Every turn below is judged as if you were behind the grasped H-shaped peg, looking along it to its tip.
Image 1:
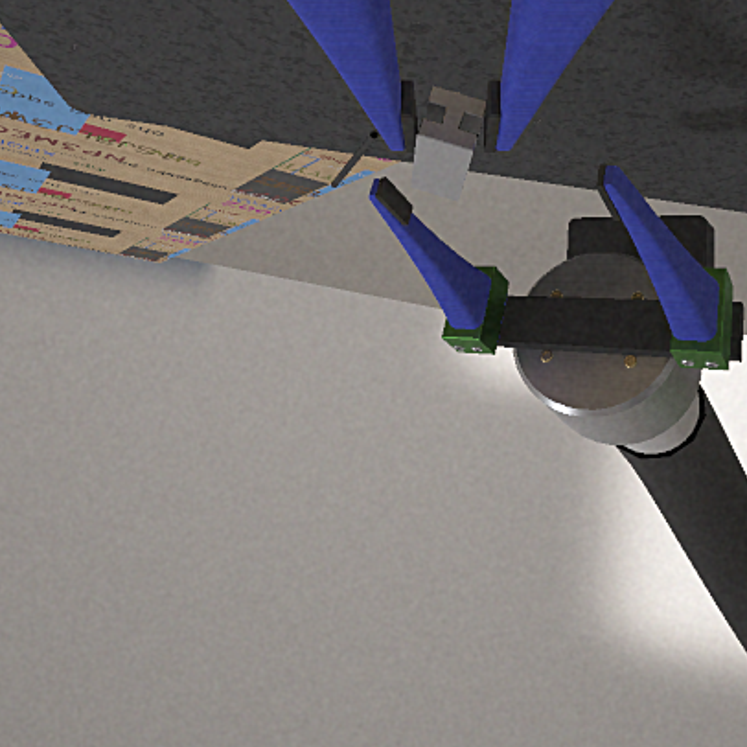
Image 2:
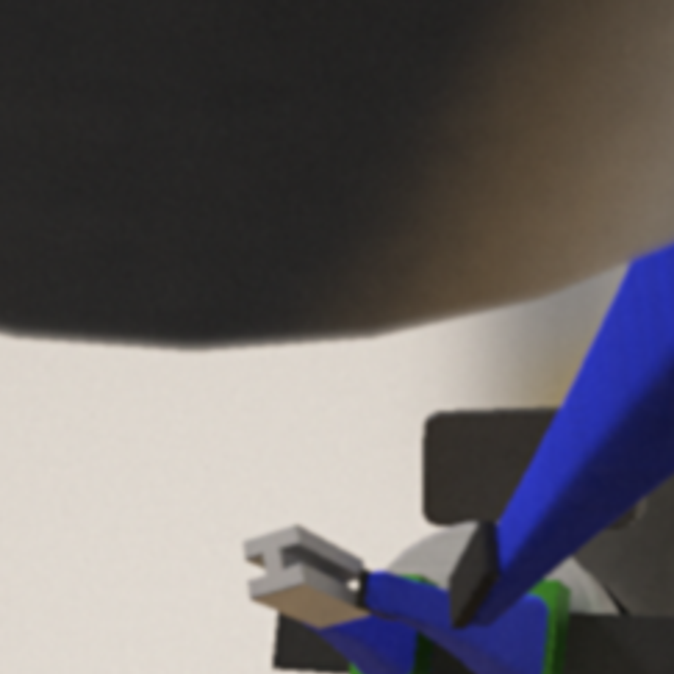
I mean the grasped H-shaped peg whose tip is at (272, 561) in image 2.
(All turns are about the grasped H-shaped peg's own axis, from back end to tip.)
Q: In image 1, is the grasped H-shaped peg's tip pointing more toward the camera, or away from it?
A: Away

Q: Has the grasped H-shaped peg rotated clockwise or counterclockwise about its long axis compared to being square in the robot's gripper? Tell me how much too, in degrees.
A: Clockwise, 16 degrees
